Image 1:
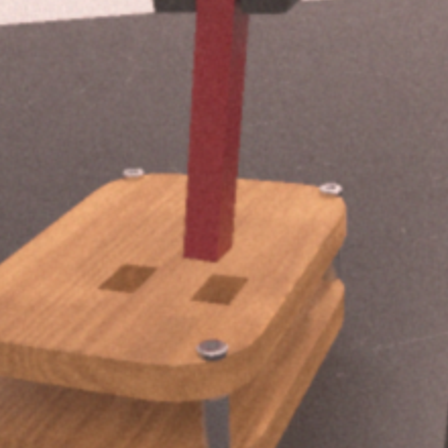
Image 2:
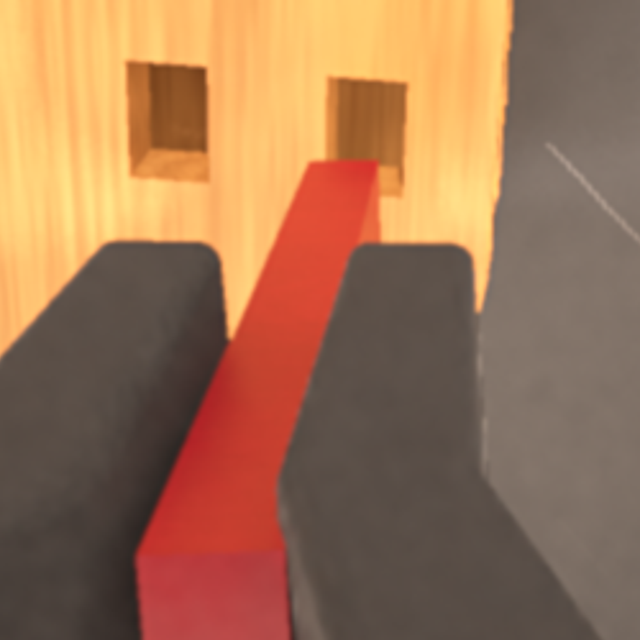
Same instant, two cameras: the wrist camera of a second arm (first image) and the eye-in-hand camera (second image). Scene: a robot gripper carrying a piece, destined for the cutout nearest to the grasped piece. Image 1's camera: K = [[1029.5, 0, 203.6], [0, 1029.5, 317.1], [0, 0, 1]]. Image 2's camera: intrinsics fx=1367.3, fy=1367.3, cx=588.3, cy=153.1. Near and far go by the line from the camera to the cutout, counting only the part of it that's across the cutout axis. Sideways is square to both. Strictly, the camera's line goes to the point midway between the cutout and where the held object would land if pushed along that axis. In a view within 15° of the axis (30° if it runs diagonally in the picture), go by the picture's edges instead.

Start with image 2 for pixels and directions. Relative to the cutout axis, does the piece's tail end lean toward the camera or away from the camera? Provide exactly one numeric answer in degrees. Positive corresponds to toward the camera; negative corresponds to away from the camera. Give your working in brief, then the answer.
If it were straight, the piece would be seen about 26° from end-on
It's seen about 18° from end-on
Its tail end leans 26 - 18 = 8° toward the camera, so its leading end points away from the camera
Final answer: 8
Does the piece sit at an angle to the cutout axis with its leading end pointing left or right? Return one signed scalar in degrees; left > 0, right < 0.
1
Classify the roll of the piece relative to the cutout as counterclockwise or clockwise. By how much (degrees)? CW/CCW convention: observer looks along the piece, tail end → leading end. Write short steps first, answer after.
Across its leading end, its midline runs from (311, 217) to (380, 215)
Matched to the cutout, that would run from (311, 214) to (380, 218)
So it's rolled about 4° counterclockwise
Final answer: counterclockwise, 4°
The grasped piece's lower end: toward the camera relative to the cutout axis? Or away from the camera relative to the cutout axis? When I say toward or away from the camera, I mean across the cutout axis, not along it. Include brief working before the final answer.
Image 2: leading end at (346, 216), cutout at (365, 138)
Image 1: leading end at (208, 252), cutout at (220, 289)
Let g be the gap along the axis, d the offset away from image 2's camera, and s the offset to the right in image 2
s ≈ 0.8 mm
In image 2 it looks 7.5 mm out along the axis: 0.39 g + 0.92 d - 0.01 s = 7.5
In image 1 it looks 6.8 mm out along the axis: 0.9 g - 0.34 d - 0.26 s = 6.8
Solving: g = 9.4 mm, d = 4.2 mm
Final answer: away
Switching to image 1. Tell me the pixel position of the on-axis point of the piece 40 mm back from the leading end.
(222, 28)
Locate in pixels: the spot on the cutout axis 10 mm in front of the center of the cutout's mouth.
(217, 240)
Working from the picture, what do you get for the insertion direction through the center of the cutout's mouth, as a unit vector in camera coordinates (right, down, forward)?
[0.05, 0.89, 0.45]
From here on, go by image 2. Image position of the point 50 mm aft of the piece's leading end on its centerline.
(274, 466)
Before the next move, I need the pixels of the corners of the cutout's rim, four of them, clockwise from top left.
(326, 75), (408, 82), (403, 198), (324, 192)
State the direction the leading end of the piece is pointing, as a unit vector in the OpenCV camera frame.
[-0.09, -0.25, 0.96]
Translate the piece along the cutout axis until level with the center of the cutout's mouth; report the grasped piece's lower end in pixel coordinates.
(360, 176)
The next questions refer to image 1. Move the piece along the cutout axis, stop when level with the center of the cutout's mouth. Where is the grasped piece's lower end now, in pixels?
(210, 298)
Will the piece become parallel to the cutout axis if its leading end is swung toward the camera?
no
